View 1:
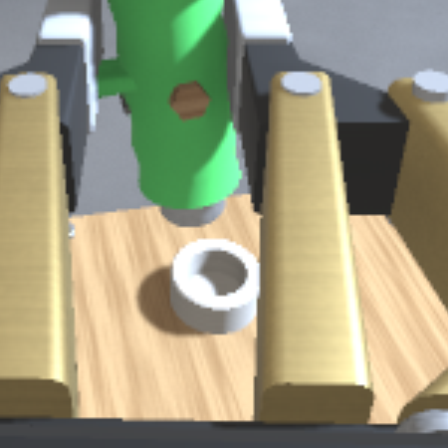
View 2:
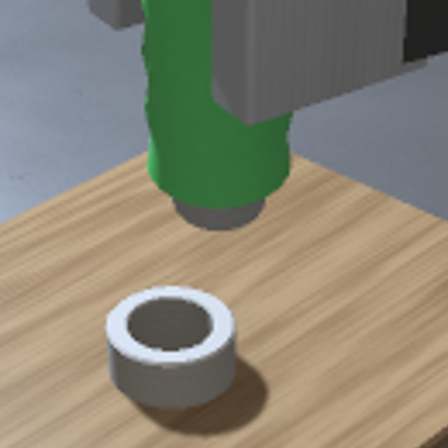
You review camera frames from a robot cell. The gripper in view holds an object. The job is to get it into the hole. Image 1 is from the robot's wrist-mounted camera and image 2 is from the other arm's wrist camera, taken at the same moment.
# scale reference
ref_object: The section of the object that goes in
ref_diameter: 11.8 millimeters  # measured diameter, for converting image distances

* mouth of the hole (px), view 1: (216, 270)
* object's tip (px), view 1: (192, 206)
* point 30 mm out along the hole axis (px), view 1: (225, 153)
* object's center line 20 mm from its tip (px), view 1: (180, 112)
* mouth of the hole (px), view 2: (170, 322)
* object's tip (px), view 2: (218, 202)
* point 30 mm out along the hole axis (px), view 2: (162, 136)
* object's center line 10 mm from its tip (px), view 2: (218, 141)
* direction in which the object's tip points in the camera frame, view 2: [0.12, 0.77, 0.63]
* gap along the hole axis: 21.4 mm
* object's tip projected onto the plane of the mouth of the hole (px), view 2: (220, 333)
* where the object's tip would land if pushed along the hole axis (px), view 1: (188, 288)
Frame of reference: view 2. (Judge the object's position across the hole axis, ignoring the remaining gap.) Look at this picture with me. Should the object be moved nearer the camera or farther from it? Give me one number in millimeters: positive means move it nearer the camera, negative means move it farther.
-2.4 mm
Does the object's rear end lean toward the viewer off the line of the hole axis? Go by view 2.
yes
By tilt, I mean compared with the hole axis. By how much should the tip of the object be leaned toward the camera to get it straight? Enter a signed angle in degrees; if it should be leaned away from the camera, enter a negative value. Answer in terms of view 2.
8.8°
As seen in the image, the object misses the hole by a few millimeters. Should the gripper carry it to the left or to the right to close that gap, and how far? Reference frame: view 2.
To the left, 6.9 mm
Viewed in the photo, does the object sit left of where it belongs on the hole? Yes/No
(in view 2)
No
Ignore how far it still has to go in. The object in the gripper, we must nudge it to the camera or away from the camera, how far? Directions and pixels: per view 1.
Away from the camera, 5.2 mm.
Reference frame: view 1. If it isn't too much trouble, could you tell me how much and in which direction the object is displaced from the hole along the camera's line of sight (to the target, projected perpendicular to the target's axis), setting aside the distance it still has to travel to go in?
5.2 mm toward the camera
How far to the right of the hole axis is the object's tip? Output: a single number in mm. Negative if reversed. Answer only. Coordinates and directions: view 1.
-5.2
